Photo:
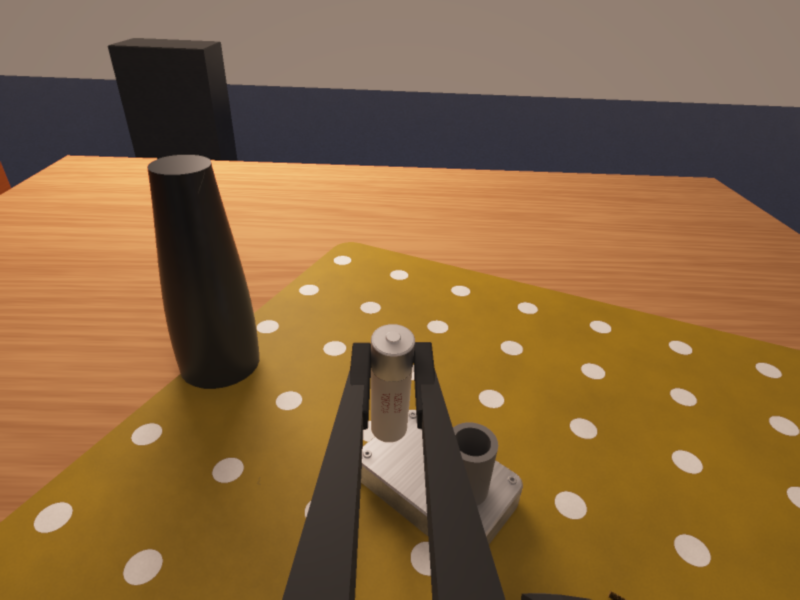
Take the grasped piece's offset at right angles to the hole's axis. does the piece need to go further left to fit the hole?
no
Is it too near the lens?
Yes
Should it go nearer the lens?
No
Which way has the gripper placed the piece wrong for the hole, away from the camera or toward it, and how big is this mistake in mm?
Toward the camera, 8 mm.
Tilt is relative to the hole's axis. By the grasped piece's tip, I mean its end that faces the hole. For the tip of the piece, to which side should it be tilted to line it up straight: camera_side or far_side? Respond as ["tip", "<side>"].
["tip", "camera_side"]
